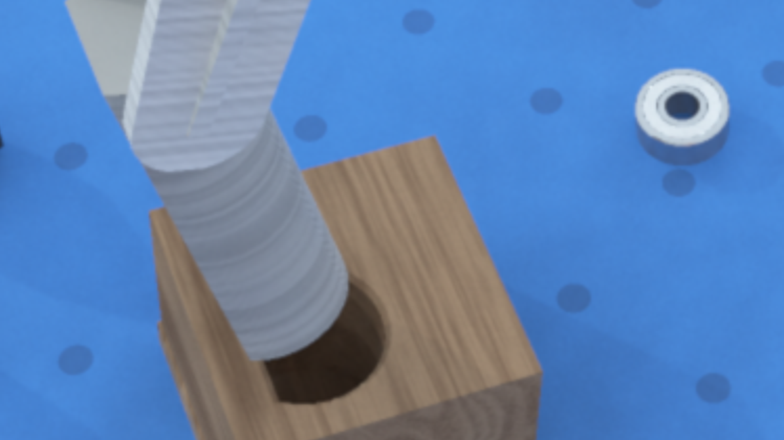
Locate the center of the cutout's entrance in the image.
[304, 333]
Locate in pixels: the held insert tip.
[272, 295]
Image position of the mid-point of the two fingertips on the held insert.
[151, 82]
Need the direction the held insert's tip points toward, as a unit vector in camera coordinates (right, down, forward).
[0.16, 0.58, 0.80]
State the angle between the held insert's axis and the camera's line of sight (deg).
41°
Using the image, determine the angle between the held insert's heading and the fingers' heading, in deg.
30°
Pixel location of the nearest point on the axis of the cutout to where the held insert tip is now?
[303, 301]
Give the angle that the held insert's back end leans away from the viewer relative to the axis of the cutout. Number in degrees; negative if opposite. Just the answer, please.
+4
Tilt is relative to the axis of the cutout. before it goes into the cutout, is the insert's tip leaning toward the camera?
yes
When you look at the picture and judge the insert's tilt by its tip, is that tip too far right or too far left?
The tip is too far right.
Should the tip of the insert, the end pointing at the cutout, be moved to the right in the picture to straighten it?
No
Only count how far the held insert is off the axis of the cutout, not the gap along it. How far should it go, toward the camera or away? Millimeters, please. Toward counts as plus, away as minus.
+1.5 mm
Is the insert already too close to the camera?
No
